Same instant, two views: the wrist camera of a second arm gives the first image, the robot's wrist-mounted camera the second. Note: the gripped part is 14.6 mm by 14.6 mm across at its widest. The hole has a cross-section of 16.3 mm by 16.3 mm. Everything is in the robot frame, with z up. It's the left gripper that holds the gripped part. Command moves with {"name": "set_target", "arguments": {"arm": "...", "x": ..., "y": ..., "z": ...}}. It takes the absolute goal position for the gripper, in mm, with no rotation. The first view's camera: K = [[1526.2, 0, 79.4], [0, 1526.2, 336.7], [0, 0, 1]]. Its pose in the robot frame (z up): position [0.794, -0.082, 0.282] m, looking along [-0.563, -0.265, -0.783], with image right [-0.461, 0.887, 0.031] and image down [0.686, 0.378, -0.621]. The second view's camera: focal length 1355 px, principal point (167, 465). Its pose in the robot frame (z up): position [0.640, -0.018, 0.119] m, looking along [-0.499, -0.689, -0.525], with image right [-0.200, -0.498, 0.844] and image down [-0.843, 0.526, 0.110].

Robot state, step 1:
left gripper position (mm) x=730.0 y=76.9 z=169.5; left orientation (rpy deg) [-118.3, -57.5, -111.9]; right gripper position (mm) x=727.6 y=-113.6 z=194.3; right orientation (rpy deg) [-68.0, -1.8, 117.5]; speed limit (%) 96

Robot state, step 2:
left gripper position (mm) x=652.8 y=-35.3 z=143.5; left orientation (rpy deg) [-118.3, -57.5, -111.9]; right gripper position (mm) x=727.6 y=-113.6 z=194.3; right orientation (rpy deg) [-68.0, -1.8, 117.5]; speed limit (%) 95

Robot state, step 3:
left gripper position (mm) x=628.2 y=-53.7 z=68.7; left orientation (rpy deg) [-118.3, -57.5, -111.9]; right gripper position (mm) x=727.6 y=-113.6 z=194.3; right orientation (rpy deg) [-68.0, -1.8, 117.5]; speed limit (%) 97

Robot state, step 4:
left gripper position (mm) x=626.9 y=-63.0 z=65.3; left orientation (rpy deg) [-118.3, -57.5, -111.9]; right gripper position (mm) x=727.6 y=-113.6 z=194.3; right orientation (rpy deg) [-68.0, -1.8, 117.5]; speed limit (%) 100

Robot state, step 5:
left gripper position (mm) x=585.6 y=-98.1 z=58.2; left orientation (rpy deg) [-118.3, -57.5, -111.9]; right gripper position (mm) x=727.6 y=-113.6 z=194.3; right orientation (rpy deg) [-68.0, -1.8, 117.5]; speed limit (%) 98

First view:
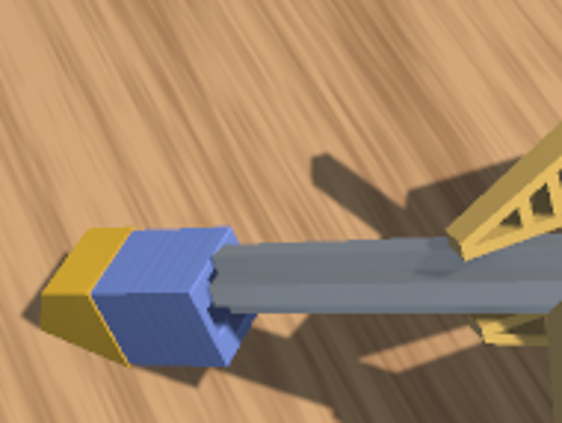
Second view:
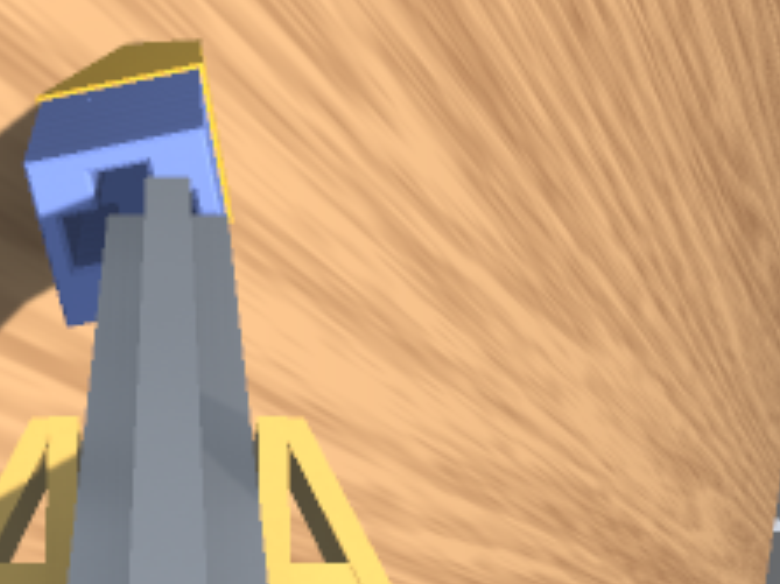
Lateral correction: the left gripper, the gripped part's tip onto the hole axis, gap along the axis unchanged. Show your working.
Now at x=585.6 y=-98.1 z=58.2
Move by x=0.9 y=2.2 z=-3.7
x: 585.6 + 0.9 = 586.5
y: -98.1 + 2.2 = -95.9
z: 58.2 - 3.7 = 54.5
So: {"name": "set_target", "arguments": {"arm": "left", "x": 586.5, "y": -95.9, "z": 54.5}}
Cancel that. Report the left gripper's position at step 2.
x=652.8 y=-35.3 z=143.5
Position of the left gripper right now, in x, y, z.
x=585.6 y=-98.1 z=58.2
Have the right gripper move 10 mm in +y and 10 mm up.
{"name": "set_target", "arguments": {"arm": "right", "x": 727.6, "y": -103.6, "z": 204.3}}
